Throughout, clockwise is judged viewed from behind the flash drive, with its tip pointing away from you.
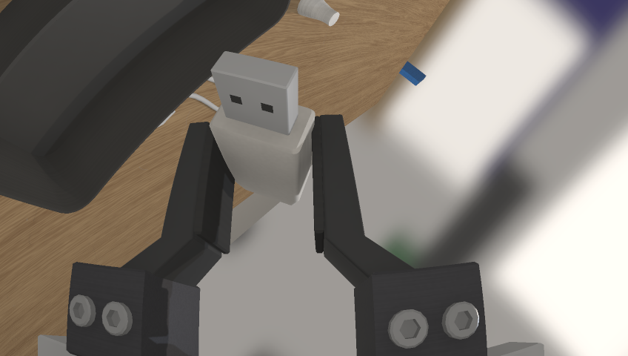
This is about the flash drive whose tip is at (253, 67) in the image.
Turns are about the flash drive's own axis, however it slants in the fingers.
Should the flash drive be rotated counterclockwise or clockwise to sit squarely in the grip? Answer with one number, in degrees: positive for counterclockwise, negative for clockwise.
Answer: -20.1
